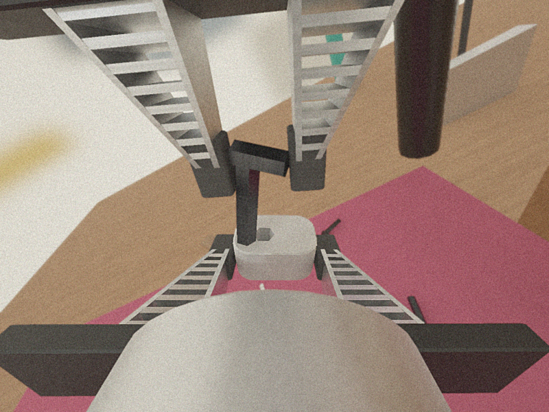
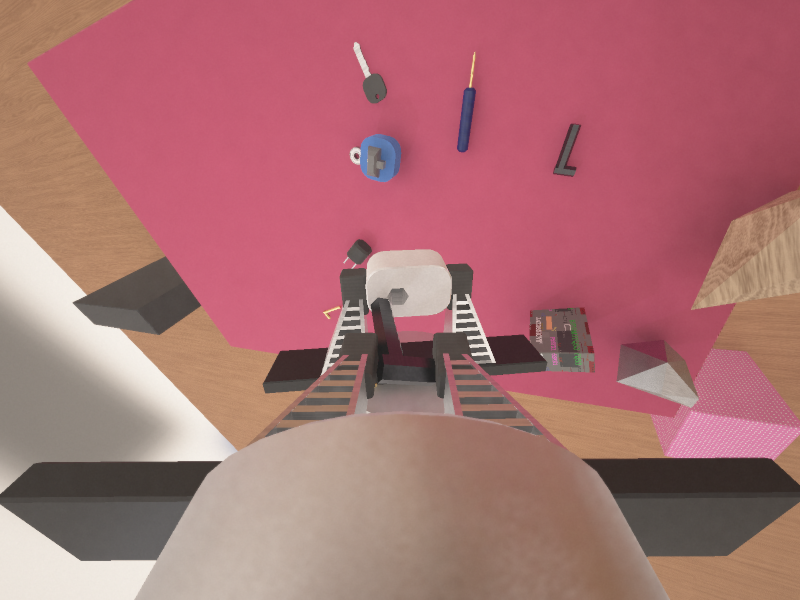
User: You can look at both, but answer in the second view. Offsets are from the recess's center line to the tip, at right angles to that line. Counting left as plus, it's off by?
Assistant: 7 mm
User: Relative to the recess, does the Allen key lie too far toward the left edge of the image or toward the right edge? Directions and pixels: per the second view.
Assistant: It lies too far toward the left edge.
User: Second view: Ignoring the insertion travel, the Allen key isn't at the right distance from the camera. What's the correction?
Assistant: Bring it closer to the camera.
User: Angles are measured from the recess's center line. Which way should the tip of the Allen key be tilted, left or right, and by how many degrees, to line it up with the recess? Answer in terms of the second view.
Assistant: Right, 6 degrees
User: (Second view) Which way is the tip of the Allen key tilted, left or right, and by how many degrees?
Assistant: Left, 6 degrees
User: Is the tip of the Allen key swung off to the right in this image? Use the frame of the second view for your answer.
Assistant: No.
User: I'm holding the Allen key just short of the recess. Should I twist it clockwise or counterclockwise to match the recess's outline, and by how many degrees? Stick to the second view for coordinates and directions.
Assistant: Counterclockwise, 16 degrees.
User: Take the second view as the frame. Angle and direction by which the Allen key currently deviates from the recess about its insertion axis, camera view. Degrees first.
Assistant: 16° clockwise
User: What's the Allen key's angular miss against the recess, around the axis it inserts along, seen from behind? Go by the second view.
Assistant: 16 degrees clockwise
